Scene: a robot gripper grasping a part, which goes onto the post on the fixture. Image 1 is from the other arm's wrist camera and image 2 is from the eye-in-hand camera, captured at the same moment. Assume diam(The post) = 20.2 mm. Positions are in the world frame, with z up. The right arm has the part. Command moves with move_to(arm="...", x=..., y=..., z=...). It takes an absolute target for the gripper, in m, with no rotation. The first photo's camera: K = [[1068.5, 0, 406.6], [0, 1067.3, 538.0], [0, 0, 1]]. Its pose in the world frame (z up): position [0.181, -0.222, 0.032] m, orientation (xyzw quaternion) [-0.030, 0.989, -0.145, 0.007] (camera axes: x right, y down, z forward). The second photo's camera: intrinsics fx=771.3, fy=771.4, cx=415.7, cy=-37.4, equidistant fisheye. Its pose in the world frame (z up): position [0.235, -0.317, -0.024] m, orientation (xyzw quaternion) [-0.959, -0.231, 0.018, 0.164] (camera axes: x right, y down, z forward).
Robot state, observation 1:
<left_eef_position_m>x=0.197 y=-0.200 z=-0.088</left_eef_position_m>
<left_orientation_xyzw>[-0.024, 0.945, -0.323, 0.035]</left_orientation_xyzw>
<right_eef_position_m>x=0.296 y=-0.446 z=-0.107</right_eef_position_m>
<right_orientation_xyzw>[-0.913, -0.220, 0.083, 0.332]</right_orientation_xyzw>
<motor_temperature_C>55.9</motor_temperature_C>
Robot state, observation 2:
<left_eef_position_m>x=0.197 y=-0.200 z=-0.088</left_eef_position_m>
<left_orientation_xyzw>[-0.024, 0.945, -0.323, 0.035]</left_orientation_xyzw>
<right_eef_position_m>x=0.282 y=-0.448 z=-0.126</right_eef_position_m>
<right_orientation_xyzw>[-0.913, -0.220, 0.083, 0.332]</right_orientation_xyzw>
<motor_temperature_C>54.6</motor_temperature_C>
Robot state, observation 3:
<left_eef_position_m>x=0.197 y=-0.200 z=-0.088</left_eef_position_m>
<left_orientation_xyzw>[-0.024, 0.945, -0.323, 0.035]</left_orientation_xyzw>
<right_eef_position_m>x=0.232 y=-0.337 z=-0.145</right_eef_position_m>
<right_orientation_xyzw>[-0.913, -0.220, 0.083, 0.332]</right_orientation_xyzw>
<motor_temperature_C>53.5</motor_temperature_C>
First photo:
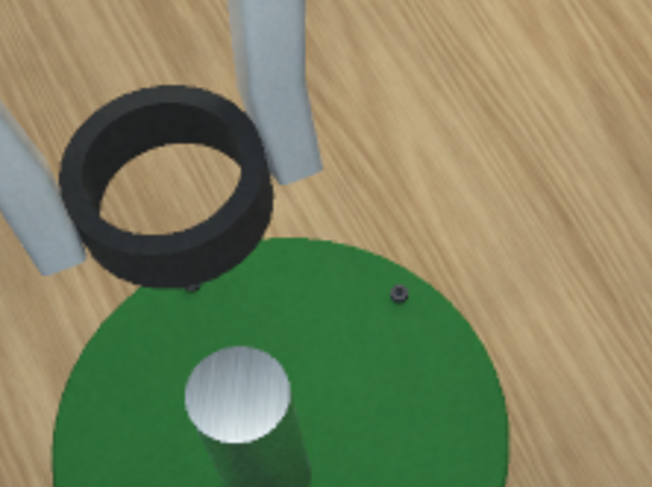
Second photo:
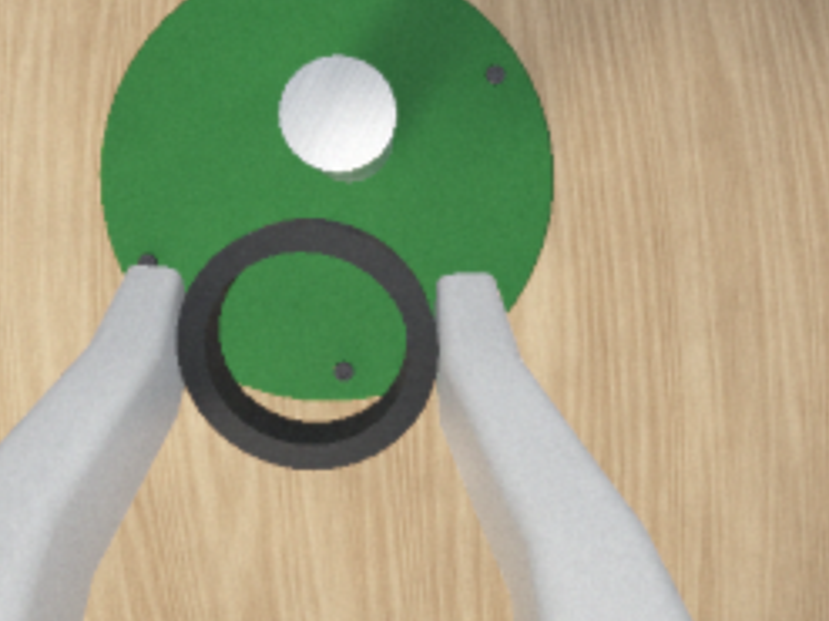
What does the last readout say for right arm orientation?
[-0.913, -0.220, 0.083, 0.332]

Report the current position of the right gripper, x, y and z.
x=0.232 y=-0.337 z=-0.145

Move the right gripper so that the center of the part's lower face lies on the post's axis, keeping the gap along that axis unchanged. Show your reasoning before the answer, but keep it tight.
Now at x=0.232 y=-0.337 z=-0.145
Move by x=-0.014 y=0.035 z=0.000
x: 0.232 - 0.014 = 0.218
y: -0.337 + 0.035 = -0.302
z: -0.145 + 0.000 = -0.145
=> move_to(arm="right", x=0.218, y=-0.302, z=-0.145)
